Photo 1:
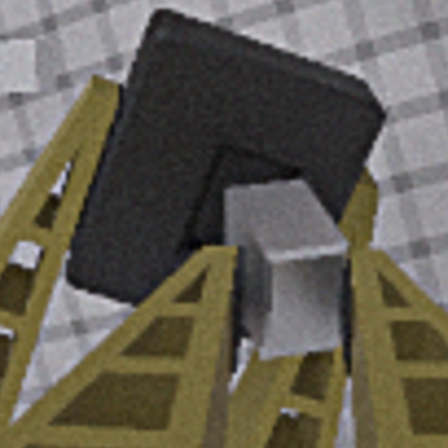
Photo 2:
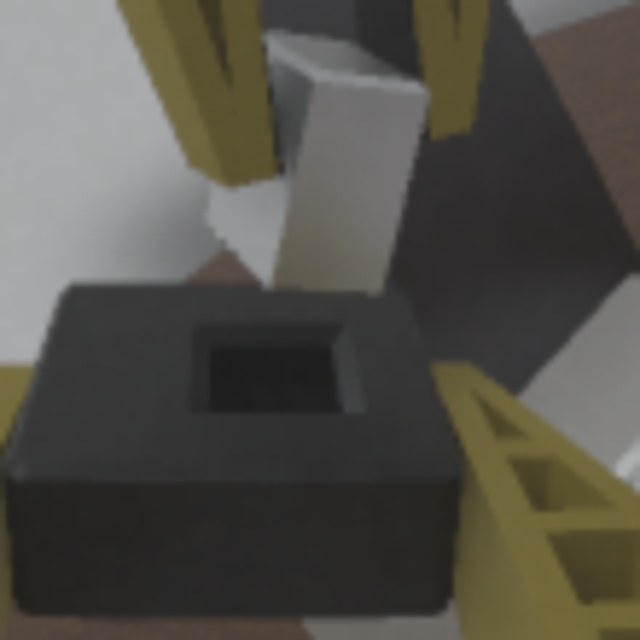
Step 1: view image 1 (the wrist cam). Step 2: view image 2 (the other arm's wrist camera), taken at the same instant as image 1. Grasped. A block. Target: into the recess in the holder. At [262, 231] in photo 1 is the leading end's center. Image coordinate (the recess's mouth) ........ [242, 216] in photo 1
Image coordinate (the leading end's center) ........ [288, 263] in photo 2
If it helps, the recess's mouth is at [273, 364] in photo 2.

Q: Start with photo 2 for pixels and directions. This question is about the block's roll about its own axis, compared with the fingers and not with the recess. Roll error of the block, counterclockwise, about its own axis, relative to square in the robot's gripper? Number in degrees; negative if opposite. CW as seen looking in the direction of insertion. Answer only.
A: -1.2

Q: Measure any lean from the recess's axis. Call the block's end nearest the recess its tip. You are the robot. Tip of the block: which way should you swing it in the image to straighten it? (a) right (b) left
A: a

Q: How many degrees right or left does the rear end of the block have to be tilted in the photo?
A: 11.2° left.

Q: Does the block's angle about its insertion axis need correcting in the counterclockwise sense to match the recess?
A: No.

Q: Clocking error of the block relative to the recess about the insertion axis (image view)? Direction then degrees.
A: CCW 21.3 deg

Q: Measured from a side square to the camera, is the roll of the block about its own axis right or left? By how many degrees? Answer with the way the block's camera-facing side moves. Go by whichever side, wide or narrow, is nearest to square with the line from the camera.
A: 27.6° right

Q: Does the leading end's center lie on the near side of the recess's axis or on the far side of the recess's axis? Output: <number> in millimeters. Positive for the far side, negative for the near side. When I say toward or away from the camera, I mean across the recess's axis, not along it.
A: 2.6

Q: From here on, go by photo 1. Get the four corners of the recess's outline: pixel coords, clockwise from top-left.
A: [225, 154], [300, 179], [258, 275], [186, 253]

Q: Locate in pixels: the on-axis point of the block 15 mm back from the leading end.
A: [290, 279]

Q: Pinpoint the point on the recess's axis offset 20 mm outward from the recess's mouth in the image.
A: [254, 270]

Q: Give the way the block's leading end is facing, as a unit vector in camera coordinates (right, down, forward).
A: [-0.30, -0.42, 0.86]

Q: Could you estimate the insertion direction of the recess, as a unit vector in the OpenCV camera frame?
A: [-0.12, -0.36, 0.92]

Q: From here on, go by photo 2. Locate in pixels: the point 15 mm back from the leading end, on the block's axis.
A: [319, 125]

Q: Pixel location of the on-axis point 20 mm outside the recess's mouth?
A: [275, 179]

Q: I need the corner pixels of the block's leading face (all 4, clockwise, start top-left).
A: [214, 232], [302, 238], [367, 297], [272, 293]

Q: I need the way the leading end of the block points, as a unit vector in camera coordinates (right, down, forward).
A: [-0.19, 0.93, 0.31]

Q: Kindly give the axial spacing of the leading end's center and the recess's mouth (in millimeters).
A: 10.2

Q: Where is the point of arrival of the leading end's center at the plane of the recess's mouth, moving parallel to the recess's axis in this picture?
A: [287, 354]

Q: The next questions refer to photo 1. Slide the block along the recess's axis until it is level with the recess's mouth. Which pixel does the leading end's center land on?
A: [256, 206]
